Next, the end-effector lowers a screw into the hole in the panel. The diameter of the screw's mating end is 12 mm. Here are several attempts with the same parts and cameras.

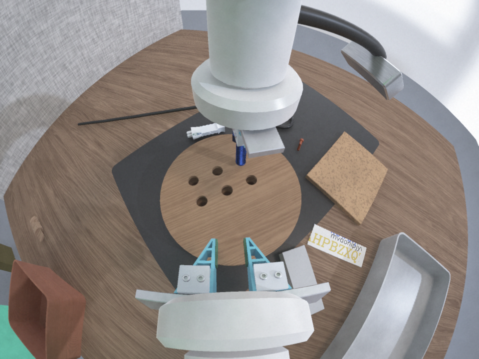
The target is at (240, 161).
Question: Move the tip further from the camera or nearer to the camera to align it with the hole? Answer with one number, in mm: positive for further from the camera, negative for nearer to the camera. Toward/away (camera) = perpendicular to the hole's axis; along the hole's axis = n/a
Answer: 4.4

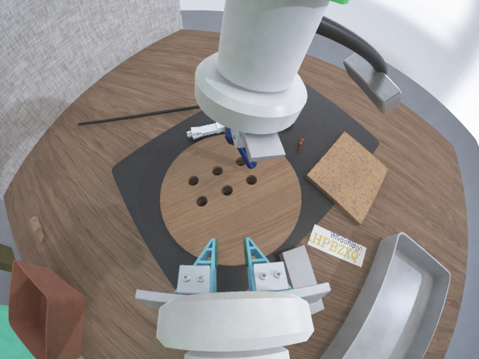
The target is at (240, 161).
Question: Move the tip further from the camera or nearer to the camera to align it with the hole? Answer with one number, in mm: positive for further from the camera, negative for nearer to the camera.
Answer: 10.8
